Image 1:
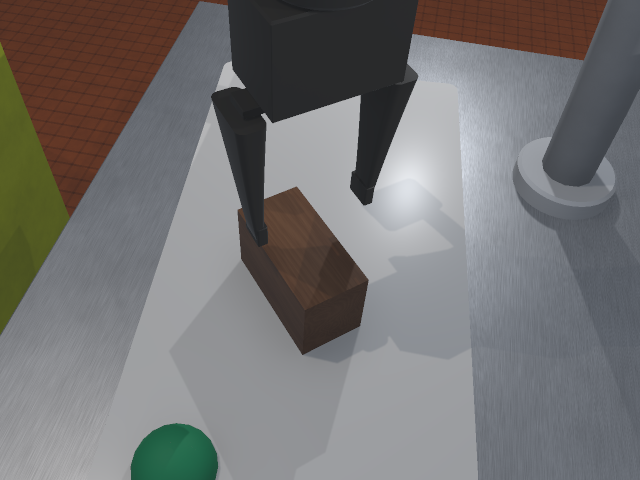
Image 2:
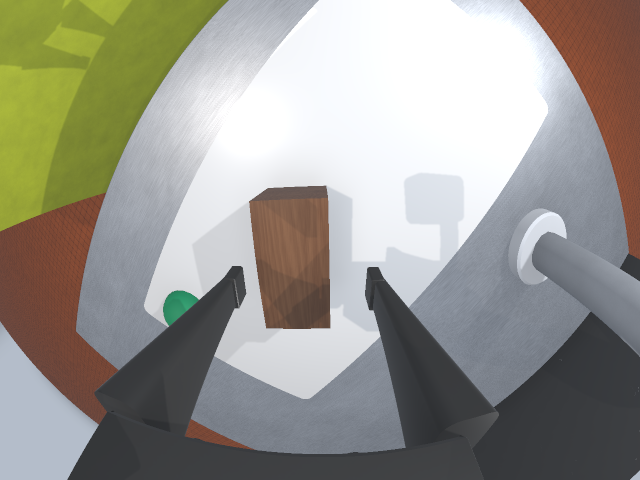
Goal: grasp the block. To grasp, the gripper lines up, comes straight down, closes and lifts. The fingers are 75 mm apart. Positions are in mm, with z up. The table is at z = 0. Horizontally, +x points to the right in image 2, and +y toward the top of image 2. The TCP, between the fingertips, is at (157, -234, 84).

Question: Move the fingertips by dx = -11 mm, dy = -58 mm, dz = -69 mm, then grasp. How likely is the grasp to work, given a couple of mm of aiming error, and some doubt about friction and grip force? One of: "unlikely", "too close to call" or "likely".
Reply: likely

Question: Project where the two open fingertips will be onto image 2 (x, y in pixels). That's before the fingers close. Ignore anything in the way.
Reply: (260, 299) and (338, 300)

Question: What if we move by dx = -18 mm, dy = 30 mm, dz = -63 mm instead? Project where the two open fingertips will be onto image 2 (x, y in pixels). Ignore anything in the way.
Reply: (241, 211) and (333, 210)

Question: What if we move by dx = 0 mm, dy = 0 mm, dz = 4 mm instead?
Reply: (243, 283) and (366, 285)

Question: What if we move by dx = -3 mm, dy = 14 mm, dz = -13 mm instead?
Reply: (243, 252) and (359, 252)

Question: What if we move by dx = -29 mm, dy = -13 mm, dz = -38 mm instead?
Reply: (225, 271) and (319, 273)
